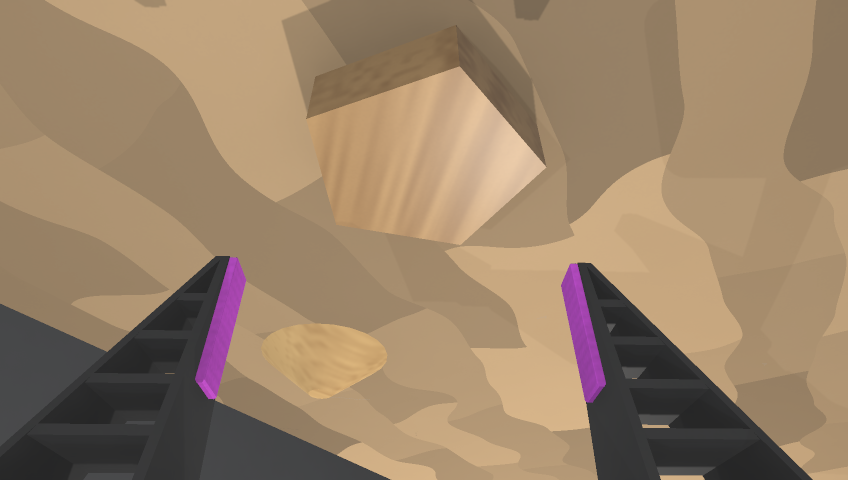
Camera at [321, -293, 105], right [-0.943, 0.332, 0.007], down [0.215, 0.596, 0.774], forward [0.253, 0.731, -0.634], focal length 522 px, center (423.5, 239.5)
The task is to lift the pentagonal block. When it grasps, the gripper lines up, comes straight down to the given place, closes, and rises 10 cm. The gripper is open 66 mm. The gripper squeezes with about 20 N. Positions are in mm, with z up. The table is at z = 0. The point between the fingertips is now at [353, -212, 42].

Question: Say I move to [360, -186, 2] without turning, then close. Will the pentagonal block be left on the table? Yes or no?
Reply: Yes

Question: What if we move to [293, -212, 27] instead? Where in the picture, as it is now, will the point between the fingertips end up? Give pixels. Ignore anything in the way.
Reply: [694, 144]

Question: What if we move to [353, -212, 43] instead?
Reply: [405, 273]

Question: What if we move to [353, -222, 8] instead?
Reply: [392, 126]

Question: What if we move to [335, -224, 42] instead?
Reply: [474, 213]
